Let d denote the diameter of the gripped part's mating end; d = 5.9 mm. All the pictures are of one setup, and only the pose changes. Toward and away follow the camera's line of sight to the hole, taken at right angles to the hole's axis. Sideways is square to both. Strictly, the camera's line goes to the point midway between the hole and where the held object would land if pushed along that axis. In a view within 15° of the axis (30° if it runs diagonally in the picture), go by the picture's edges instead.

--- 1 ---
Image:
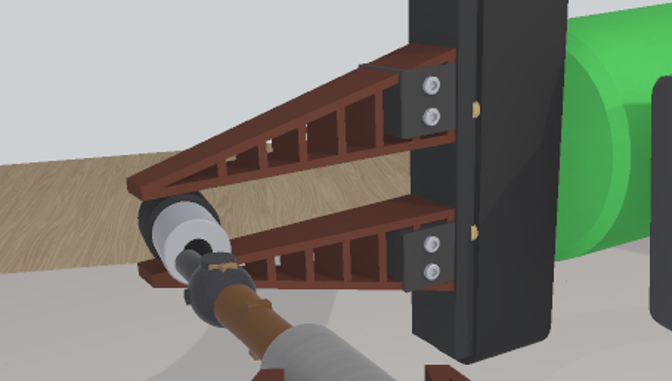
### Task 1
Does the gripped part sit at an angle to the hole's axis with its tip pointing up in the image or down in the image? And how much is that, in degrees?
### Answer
2° down
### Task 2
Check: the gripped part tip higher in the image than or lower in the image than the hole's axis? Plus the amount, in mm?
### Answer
0.4 mm higher
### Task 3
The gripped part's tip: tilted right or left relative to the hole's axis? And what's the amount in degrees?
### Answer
6° left
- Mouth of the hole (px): [197, 253]

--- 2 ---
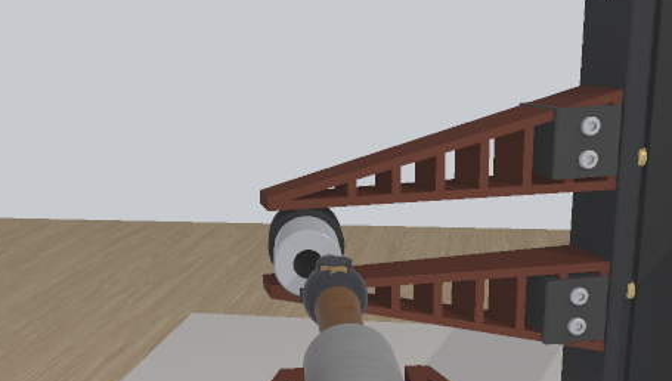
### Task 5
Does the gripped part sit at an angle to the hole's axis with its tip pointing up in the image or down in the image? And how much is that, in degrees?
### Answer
0°
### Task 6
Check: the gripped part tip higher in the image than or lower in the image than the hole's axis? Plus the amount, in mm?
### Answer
0.4 mm higher
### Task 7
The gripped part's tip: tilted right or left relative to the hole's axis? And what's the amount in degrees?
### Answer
0°
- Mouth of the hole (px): [308, 264]

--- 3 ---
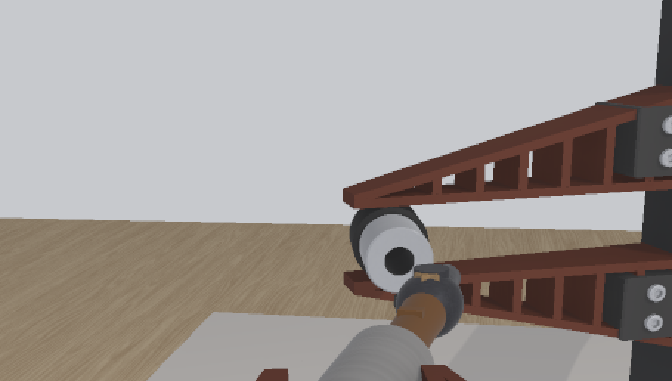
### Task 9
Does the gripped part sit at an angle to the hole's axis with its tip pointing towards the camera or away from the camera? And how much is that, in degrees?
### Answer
11° away
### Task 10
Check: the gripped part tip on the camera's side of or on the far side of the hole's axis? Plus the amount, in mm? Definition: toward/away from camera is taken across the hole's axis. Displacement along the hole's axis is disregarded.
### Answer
5.1 mm to the far side
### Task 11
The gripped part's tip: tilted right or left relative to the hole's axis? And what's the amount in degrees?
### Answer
15° right
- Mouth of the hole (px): [399, 261]

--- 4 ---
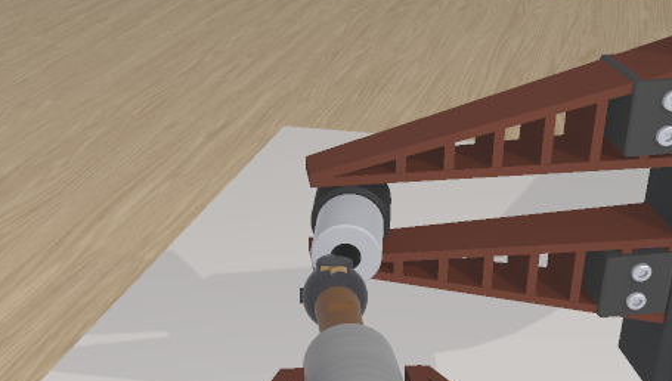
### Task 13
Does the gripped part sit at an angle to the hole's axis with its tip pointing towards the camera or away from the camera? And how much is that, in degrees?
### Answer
16° away
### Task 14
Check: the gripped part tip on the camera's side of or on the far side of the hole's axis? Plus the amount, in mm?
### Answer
2.5 mm to the far side
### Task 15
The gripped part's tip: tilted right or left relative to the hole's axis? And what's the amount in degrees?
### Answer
5° left
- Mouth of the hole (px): [345, 257]

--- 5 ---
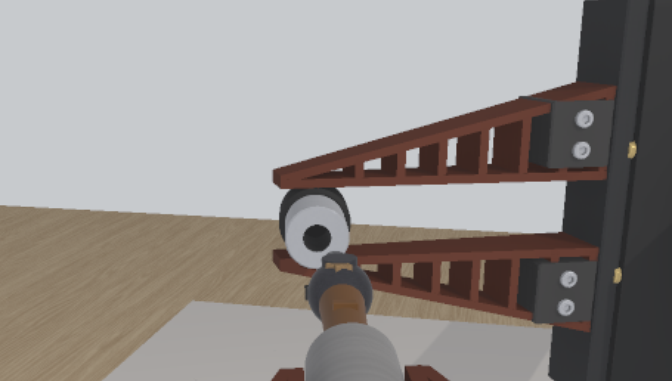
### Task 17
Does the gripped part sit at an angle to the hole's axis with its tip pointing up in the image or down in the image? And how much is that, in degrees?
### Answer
0°
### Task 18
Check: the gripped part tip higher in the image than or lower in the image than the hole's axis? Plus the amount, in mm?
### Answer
1.0 mm lower
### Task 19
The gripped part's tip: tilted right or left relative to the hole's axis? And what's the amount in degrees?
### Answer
1° right
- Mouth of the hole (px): [317, 238]

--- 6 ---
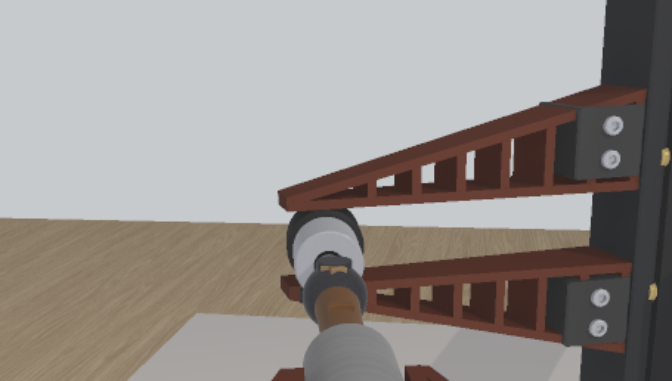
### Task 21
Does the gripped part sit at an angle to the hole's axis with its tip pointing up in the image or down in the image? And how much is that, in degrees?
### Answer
0°
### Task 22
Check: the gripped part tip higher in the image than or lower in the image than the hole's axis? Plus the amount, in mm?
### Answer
0.1 mm higher
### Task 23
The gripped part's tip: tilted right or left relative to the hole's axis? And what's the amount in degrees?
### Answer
0°
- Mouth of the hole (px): [329, 265]

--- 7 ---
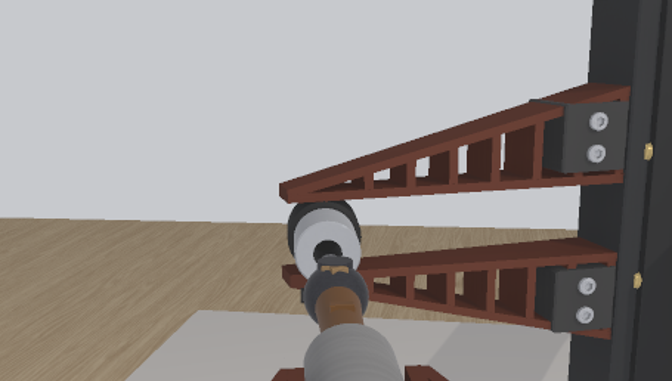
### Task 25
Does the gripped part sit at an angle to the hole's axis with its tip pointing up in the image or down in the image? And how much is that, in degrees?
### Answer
0°
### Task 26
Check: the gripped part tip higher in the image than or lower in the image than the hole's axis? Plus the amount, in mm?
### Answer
0.2 mm higher
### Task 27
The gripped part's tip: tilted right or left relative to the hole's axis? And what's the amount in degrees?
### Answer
0°
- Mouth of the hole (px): [327, 254]
